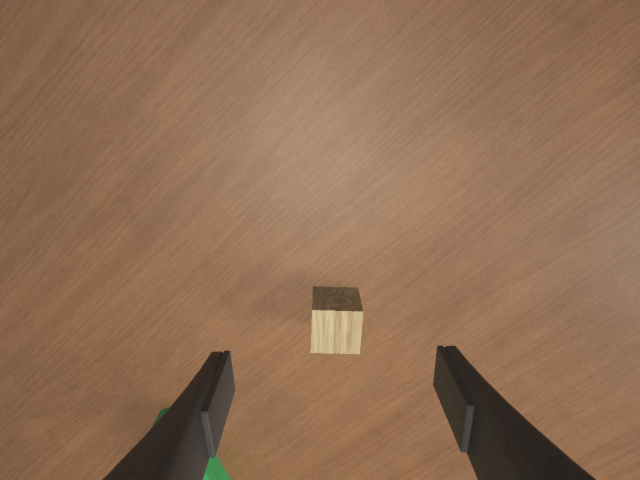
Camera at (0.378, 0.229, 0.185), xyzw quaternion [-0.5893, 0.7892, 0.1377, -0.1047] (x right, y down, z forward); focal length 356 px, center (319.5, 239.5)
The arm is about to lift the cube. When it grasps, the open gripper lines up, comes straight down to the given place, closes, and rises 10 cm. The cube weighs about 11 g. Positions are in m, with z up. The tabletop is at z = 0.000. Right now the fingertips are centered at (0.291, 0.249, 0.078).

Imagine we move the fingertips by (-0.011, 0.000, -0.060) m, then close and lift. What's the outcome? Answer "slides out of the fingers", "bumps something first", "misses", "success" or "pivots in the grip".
success

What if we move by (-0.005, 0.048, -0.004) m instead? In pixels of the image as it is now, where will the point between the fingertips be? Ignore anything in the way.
(220, 400)

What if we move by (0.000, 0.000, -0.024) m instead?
(331, 330)
